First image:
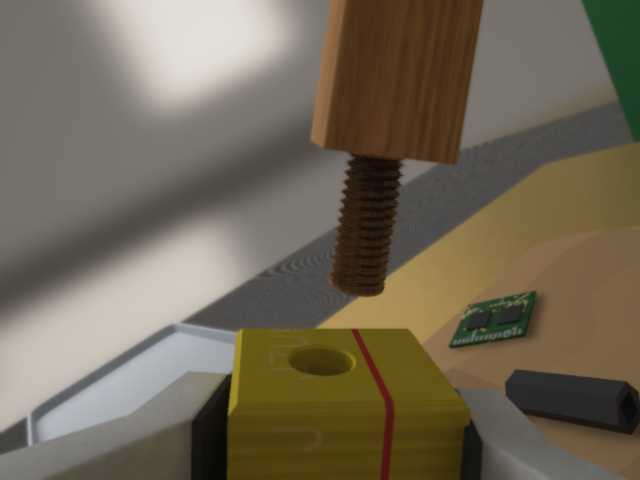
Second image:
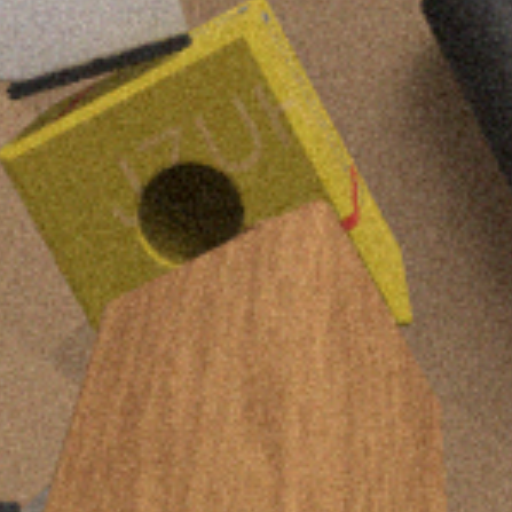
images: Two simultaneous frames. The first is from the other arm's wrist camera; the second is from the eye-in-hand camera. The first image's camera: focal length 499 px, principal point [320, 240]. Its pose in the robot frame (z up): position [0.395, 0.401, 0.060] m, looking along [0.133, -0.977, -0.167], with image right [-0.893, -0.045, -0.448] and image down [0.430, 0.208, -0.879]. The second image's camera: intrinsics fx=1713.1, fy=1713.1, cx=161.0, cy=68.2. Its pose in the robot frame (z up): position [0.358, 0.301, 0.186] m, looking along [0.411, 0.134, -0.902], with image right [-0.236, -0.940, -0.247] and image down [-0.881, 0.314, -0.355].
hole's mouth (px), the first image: [321, 359]
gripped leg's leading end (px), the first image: [356, 287]
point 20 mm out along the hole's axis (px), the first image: [327, 239]
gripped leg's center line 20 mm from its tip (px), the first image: [373, 173]
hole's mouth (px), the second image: [190, 215]
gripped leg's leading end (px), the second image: [281, 266]
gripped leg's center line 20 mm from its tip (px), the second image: [272, 346]
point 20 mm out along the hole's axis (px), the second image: [171, 263]
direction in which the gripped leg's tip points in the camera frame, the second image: [0.10, -0.21, 0.97]
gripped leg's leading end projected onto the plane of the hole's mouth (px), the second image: [284, 241]
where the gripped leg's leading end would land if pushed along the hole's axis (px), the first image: [352, 341]

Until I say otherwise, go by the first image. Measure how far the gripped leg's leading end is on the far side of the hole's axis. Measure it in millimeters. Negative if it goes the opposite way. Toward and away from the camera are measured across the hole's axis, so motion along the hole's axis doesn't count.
8

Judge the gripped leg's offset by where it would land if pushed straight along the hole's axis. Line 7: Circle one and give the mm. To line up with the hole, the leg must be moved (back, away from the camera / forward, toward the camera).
Forward, toward the camera, 8 mm

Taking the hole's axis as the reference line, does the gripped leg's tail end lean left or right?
right

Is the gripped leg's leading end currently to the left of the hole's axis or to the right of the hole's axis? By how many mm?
right, 5 mm

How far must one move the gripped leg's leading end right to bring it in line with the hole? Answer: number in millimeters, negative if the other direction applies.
-5

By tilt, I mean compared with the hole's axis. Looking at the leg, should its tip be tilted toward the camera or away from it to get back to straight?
toward

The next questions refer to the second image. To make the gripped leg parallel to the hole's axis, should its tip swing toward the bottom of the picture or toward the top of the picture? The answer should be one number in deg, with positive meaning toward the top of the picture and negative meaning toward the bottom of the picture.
-5

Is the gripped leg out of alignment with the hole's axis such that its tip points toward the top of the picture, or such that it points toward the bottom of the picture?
up
